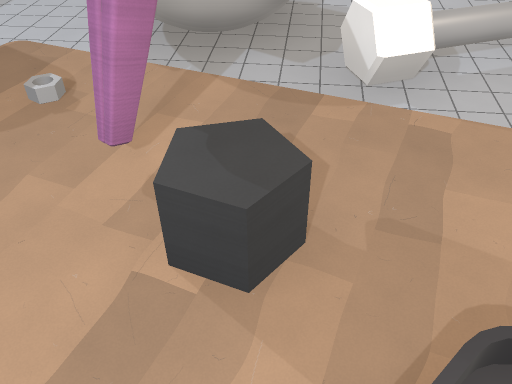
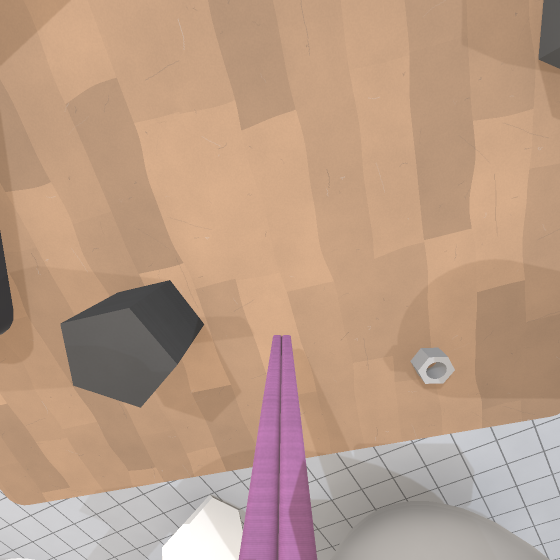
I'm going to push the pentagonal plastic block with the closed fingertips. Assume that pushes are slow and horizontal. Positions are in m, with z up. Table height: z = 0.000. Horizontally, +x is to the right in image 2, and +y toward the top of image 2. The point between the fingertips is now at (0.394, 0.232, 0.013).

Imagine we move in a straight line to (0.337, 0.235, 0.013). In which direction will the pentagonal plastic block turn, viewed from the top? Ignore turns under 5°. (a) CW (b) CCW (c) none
c

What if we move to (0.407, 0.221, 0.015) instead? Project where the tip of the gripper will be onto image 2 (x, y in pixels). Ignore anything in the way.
(304, 358)

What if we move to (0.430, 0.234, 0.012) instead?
(344, 337)
